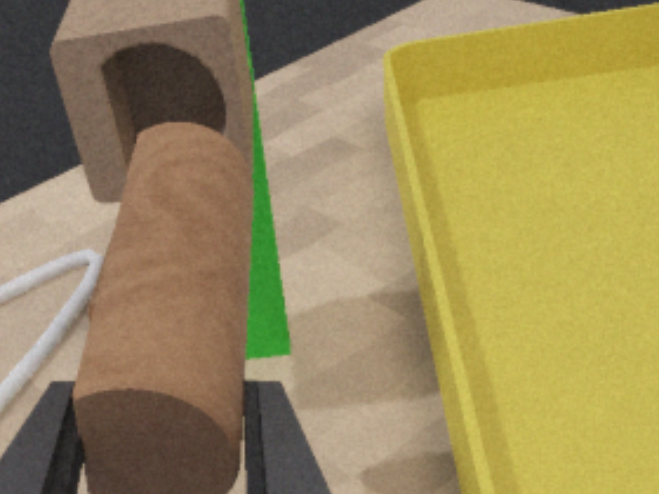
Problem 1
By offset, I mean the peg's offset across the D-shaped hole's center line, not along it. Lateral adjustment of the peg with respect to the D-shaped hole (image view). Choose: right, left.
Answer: Left
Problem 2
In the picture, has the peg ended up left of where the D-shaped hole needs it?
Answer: No
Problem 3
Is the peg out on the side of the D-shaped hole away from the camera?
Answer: Yes
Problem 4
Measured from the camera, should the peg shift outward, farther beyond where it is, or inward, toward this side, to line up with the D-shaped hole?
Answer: Inward
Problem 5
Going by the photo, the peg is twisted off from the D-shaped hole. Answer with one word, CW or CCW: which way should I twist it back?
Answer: CCW
